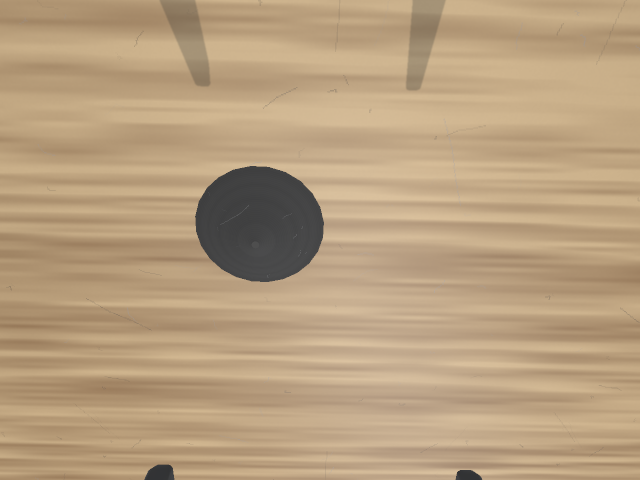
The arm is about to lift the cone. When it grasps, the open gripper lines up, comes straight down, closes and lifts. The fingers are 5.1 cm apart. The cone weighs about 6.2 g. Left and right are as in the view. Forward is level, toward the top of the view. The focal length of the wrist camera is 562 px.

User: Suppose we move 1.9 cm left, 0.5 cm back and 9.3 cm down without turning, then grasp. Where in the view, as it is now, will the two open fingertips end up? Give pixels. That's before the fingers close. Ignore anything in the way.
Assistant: (186, 255) and (339, 258)

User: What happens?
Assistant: It slips out as the fingers close.
